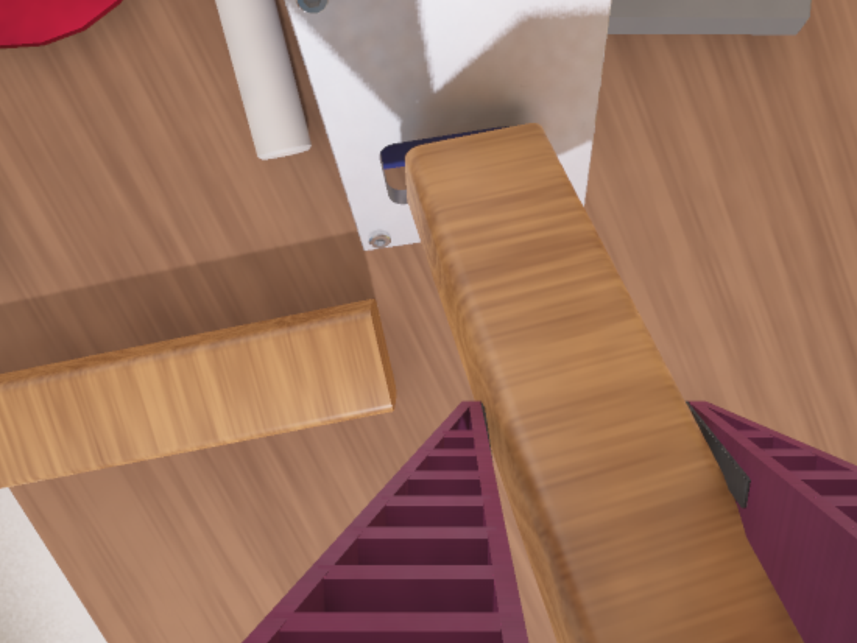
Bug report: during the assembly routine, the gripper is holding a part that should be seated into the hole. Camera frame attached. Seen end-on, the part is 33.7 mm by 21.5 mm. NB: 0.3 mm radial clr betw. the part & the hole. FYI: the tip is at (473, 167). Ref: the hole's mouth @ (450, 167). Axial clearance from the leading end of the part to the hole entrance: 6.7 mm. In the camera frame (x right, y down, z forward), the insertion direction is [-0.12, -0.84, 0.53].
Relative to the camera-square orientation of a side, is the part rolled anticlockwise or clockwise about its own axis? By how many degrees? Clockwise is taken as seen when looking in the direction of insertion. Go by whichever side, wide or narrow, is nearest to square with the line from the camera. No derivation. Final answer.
clockwise, 18°

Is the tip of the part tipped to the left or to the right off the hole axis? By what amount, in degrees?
left, 9°
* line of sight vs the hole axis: 46°
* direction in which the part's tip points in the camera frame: [-0.27, -0.81, 0.51]
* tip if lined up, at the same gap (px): (454, 187)

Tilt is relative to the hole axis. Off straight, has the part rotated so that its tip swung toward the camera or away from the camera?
Toward the camera

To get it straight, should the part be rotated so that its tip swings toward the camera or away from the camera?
Away from the camera
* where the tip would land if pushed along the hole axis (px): (469, 147)

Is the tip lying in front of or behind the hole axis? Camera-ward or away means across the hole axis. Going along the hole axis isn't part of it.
in front

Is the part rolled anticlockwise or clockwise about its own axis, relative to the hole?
clockwise
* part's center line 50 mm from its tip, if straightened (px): (509, 347)
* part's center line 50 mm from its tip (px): (547, 341)
